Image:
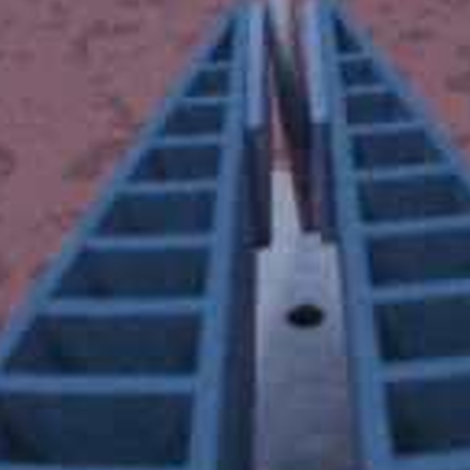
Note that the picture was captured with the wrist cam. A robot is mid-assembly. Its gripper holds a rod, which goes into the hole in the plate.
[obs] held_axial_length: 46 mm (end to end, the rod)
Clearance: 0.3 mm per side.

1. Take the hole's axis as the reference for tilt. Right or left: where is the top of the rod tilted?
left

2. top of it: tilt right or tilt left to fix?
right

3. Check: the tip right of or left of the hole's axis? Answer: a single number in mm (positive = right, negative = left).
2.3

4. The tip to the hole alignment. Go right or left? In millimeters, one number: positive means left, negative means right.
2.3

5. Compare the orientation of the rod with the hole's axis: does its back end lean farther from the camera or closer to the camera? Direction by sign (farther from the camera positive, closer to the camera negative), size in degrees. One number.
30

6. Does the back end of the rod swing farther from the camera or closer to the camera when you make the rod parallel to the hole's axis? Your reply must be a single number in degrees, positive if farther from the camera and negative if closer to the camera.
-30

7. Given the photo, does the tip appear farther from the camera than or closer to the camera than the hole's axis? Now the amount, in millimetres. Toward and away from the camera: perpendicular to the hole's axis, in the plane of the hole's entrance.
6.6 mm farther
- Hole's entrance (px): (305, 315)
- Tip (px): (315, 231)
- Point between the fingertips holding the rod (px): (287, 55)
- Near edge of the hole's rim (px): (306, 327)
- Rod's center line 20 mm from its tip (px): (292, 94)
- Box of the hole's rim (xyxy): [286, 303, 323, 327]
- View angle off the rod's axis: 83°
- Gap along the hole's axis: 10.1 mm
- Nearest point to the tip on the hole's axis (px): (301, 261)
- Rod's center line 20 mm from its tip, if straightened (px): (307, 112)
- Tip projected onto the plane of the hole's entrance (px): (319, 285)
